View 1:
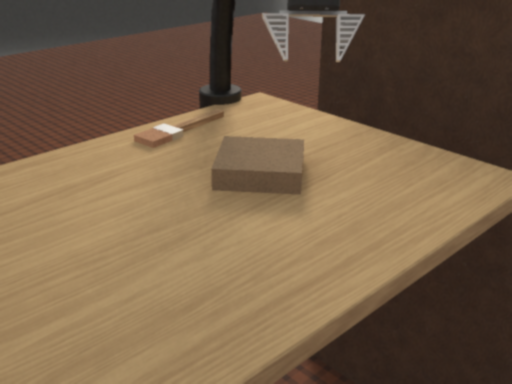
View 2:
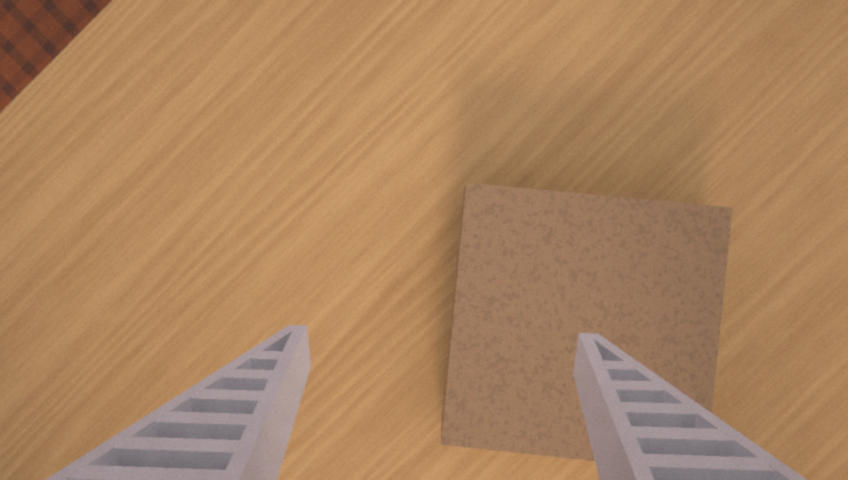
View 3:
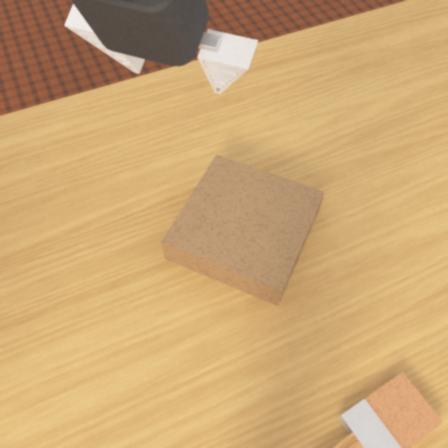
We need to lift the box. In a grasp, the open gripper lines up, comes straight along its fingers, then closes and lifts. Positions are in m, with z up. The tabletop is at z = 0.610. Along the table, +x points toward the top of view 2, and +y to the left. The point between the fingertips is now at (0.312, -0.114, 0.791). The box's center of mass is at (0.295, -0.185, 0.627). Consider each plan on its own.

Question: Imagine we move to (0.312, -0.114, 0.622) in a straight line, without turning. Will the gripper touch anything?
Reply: Yes.

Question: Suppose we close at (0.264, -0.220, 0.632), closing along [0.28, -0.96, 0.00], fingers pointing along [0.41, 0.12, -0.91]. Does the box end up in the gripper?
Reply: No

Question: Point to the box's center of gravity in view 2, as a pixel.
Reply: (577, 322)
